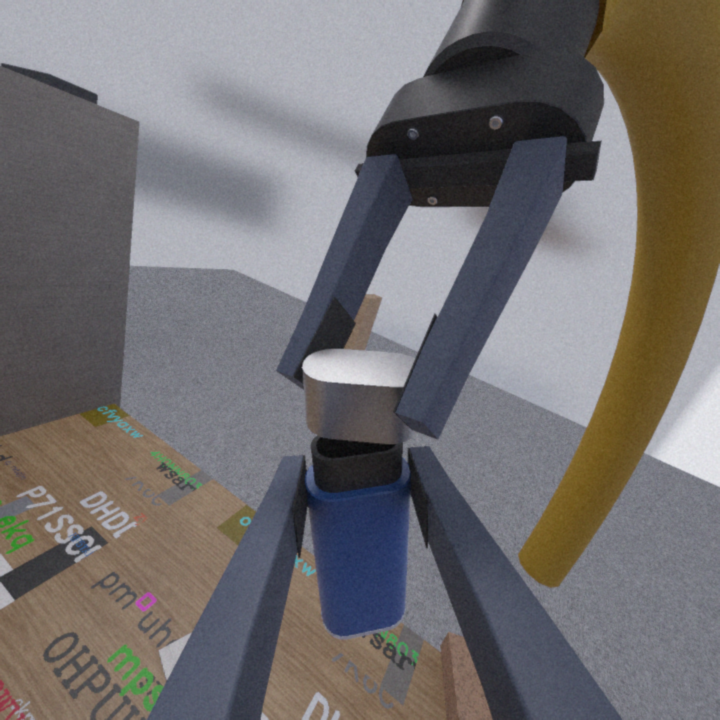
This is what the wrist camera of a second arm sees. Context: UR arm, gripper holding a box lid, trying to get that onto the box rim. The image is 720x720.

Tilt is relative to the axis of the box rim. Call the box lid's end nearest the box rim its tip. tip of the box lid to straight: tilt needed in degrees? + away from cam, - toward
-3°

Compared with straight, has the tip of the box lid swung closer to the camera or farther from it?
farther

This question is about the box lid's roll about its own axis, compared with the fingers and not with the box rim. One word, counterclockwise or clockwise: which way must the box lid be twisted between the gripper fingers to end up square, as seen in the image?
clockwise

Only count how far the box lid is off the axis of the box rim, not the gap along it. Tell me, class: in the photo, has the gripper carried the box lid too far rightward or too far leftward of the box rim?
It has carried it too far rightward.

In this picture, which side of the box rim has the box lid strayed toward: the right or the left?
It has strayed toward the right.

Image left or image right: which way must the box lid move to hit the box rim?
Image left

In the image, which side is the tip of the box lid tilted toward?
Left

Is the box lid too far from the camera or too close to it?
Too close to the camera, by 1.9 mm.

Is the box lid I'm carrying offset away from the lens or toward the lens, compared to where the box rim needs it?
It's offset toward the lens.

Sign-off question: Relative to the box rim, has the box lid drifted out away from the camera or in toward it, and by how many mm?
In toward the camera, 1.9 mm

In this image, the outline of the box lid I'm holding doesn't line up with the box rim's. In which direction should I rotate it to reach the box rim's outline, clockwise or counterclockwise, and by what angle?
Counterclockwise, 16°.
